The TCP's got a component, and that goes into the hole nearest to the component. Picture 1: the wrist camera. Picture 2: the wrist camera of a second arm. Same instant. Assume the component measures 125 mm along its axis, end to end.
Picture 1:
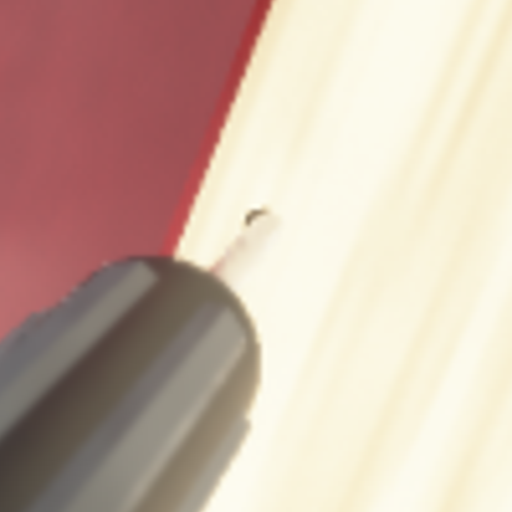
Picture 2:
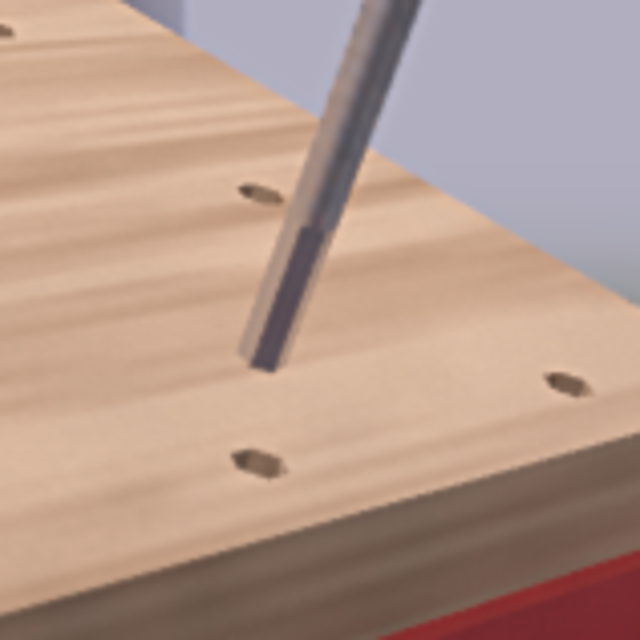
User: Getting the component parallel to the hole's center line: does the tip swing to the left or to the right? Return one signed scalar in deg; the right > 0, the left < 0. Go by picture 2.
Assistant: +4
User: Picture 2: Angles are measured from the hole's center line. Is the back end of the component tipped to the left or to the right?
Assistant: right
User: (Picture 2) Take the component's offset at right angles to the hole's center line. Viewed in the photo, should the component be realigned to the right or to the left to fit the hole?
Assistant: Right
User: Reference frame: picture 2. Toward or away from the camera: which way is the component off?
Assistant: Toward the camera
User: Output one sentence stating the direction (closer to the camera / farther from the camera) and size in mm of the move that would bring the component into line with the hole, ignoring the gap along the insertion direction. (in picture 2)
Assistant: Move it 1 mm farther from the camera.
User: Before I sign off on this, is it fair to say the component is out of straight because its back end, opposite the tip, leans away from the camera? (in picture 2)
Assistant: No
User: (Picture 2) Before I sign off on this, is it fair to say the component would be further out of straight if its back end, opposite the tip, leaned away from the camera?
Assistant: No
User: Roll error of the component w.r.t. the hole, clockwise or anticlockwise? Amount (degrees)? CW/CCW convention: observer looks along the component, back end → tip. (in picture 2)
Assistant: Can't tell exactly from this view: somewhere between 7° clockwise and 29° anticlockwise. I'd look again from closer, or from another side.
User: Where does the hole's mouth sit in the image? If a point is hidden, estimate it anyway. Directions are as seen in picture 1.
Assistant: (261, 225)
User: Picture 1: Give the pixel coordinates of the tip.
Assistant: (269, 226)
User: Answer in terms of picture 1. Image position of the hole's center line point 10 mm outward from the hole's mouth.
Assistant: (254, 248)
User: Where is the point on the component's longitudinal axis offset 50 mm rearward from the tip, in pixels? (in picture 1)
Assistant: (166, 346)
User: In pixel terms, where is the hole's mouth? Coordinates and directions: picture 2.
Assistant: (259, 463)
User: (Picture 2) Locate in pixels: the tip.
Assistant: (260, 361)
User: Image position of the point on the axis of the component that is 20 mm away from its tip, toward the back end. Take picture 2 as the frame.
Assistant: (370, 61)
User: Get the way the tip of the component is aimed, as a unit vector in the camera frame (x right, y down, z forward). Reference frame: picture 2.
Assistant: [-0.34, 0.79, 0.52]
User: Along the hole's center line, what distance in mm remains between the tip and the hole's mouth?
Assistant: 7 mm
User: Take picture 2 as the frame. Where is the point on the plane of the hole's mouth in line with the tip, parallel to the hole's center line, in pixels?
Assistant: (232, 464)
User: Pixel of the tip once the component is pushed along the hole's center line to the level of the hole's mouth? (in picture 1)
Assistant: (273, 210)
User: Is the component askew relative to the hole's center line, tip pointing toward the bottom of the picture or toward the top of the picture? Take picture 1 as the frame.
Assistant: Down
